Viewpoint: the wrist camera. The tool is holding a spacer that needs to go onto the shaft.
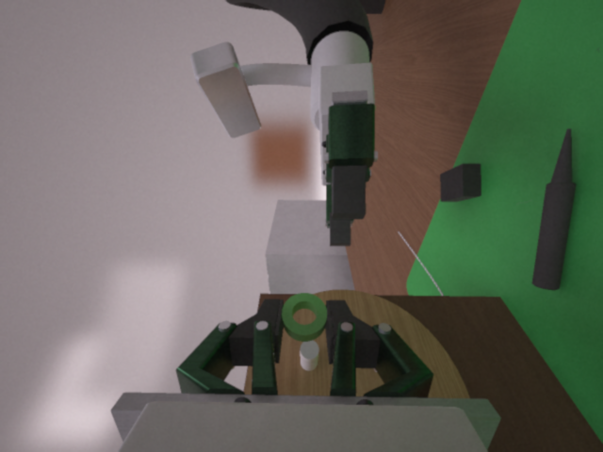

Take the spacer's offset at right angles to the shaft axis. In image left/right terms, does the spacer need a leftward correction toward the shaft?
No
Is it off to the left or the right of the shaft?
left
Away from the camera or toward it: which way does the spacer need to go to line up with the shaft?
toward
